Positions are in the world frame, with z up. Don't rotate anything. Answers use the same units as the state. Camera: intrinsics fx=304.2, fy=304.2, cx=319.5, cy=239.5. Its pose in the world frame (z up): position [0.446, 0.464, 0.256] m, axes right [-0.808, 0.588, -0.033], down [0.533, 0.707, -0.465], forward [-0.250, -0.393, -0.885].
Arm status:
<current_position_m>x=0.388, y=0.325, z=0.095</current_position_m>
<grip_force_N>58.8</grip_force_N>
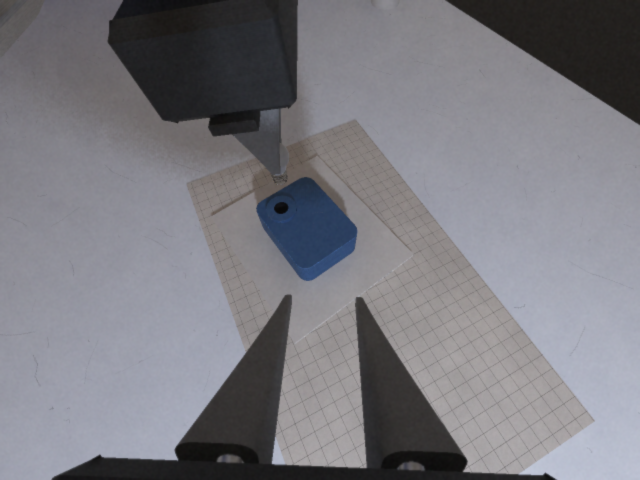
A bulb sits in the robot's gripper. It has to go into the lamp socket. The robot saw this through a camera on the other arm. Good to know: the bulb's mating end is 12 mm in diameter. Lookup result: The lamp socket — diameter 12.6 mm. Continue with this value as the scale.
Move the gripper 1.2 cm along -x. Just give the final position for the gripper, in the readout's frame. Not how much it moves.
x=0.376, y=0.325, z=0.095
